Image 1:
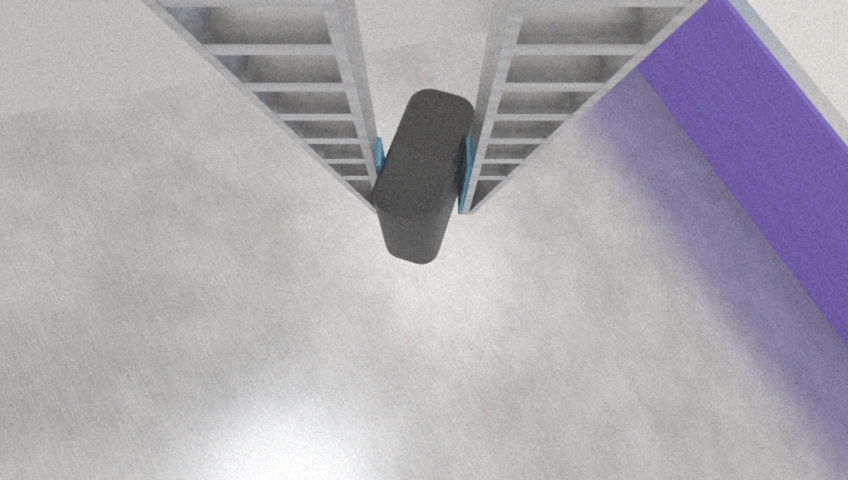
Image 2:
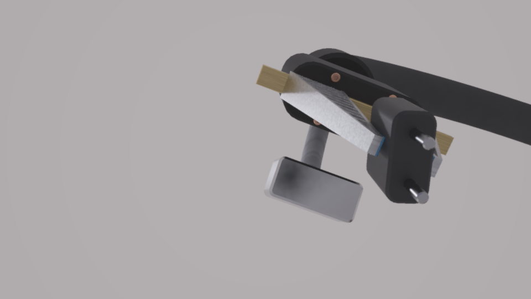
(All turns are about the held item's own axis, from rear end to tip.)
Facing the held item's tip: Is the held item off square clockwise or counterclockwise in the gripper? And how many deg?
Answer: 18° counterclockwise
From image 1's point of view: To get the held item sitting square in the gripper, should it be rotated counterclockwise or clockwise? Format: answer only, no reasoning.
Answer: counterclockwise
